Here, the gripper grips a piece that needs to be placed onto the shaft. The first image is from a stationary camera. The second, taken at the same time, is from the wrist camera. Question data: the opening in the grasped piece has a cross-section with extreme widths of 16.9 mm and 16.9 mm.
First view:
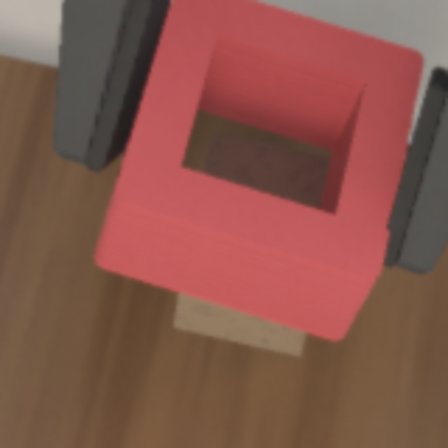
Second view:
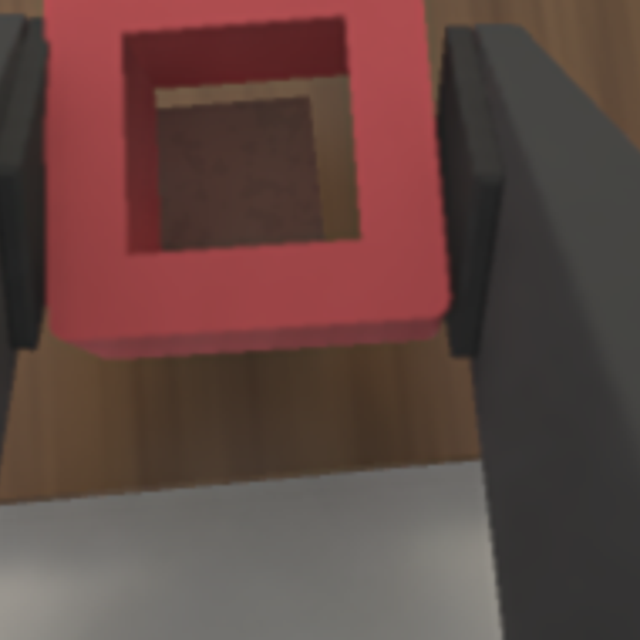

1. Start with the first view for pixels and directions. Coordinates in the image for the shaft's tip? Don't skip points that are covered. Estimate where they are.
x=265, y=204
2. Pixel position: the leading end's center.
x=245, y=192
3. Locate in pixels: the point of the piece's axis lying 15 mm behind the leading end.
x=273, y=128
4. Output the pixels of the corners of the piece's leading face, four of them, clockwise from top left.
x=155, y=50, x=390, y=123, x=343, y=344, x=90, y=265
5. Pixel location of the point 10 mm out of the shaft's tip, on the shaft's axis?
x=274, y=161
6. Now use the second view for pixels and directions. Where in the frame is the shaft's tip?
x=229, y=188
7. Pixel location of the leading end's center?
x=258, y=179
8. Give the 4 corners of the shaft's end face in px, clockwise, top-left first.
x=134, y=110, x=309, y=95, x=327, y=268, x=146, y=284
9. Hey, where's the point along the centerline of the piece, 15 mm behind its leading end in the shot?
x=239, y=136
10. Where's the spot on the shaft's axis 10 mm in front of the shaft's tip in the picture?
x=228, y=160
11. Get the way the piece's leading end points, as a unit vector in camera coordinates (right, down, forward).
[0.08, 0.26, 0.96]
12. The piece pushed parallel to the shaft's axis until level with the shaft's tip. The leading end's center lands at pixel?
x=257, y=184
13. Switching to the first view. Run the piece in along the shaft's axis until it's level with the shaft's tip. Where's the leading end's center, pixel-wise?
x=244, y=200
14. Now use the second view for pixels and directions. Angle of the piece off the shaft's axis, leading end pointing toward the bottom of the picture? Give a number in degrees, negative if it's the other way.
-1
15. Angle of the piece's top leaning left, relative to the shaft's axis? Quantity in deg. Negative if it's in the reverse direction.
6
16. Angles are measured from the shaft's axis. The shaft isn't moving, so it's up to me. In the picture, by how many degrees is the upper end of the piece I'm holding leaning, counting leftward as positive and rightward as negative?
6°
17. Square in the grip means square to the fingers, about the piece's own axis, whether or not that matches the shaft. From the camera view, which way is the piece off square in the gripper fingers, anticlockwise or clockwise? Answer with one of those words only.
anticlockwise
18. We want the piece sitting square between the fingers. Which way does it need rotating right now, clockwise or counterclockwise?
It needs rotating clockwise, by 4°.
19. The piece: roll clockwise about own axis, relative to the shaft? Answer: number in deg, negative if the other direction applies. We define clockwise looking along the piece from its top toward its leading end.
2
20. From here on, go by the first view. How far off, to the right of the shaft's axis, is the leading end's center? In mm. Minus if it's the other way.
-2
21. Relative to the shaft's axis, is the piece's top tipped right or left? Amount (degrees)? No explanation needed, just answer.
right, 6°
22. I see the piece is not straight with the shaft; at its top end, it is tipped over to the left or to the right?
It is tipped to the right.
